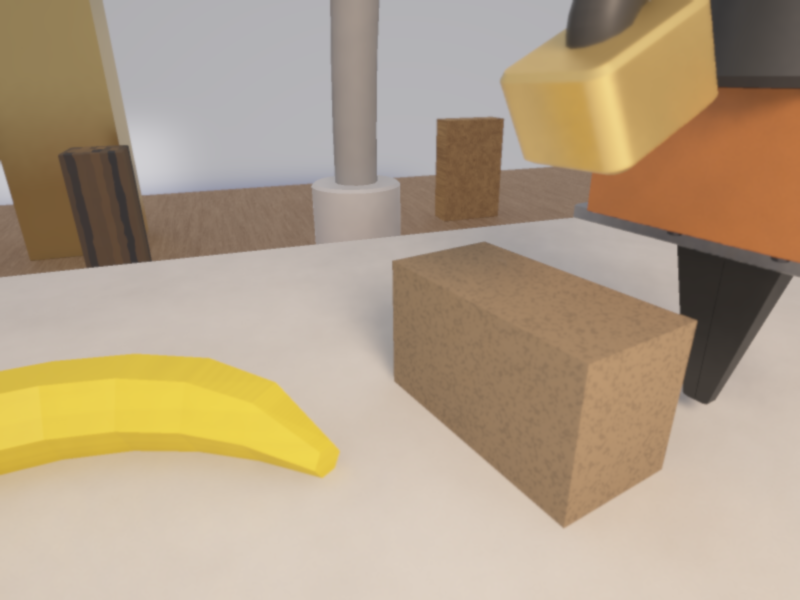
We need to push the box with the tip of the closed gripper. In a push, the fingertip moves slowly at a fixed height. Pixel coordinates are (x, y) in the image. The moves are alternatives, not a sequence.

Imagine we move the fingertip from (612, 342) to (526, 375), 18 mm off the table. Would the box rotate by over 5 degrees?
No.

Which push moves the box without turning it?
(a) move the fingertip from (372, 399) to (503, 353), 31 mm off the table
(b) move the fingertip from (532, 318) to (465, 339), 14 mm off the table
(a)

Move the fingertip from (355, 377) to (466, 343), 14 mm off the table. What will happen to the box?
It slides, and turns clockwise by about 30° (seen from above).

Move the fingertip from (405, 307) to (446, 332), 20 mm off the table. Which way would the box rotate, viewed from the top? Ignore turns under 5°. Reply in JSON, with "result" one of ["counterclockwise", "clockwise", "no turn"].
{"result": "no turn"}

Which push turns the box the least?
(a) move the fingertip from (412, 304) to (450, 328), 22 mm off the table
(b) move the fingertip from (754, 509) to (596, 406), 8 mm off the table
(a)

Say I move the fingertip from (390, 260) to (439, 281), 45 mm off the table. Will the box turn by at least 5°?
No

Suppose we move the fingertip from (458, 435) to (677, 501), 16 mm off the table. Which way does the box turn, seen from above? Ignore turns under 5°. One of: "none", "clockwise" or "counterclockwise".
counterclockwise

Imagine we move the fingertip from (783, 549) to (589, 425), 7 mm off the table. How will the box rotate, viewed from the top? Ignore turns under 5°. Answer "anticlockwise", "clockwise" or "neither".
anticlockwise

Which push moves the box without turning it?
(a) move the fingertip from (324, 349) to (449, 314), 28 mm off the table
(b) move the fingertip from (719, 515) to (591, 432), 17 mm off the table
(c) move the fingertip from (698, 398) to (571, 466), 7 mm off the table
(b)
